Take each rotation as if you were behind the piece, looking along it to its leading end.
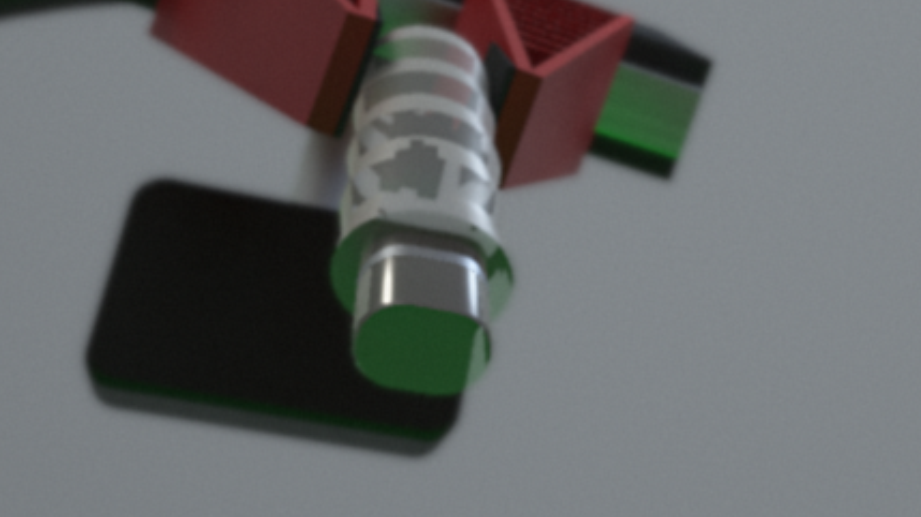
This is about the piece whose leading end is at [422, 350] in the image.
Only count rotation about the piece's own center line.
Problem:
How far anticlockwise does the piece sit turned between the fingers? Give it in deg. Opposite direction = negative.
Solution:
-7
